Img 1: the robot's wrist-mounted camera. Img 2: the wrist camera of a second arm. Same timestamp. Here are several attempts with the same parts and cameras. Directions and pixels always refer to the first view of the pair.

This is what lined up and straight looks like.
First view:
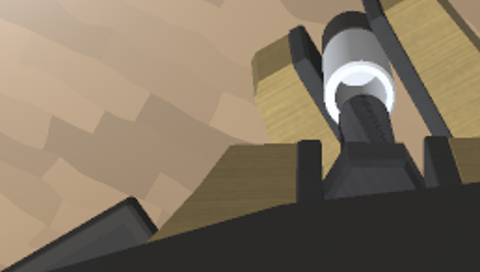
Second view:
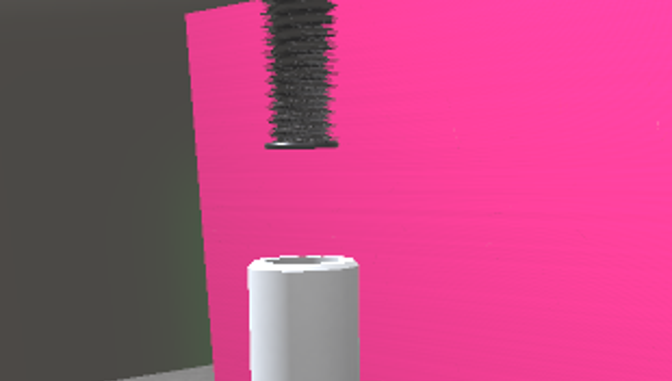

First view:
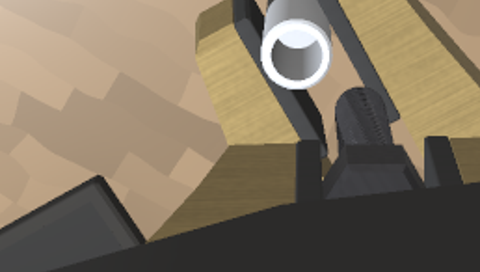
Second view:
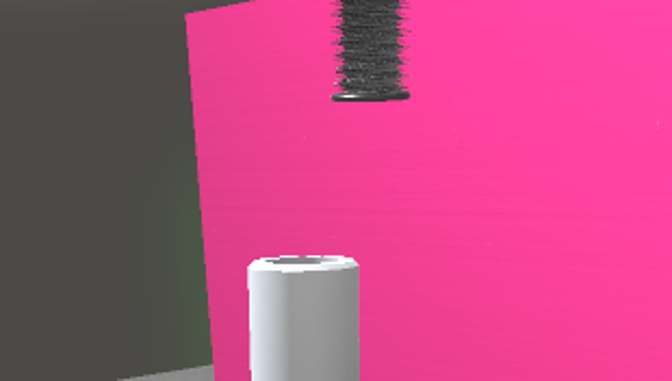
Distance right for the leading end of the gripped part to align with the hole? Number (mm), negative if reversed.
-7.2

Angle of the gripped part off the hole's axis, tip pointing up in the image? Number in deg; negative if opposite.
3
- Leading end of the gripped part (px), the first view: (360, 110)
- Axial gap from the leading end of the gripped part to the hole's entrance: 11.9 mm

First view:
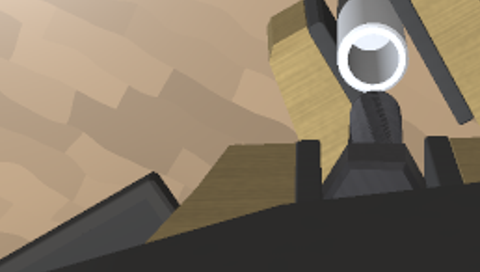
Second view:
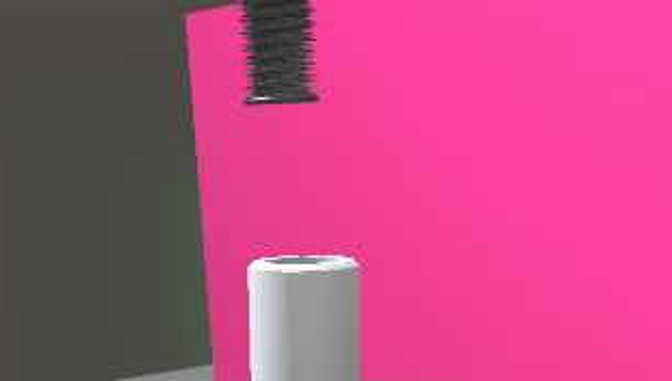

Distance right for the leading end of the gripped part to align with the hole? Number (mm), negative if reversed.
0.3

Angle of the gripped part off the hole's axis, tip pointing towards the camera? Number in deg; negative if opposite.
1
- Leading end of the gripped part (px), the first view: (375, 114)
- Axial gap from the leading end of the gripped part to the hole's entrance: 11.8 mm

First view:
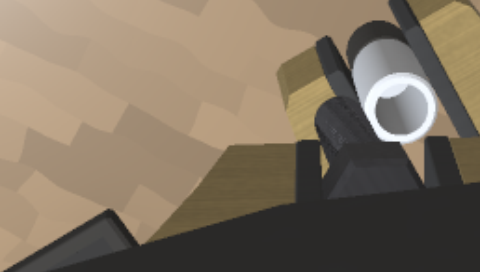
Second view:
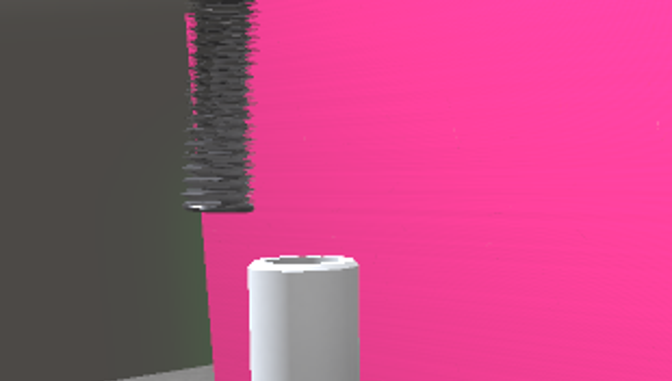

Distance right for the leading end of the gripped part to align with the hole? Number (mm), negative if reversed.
7.2
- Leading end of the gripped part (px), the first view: (339, 120)
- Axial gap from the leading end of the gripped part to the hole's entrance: 3.8 mm
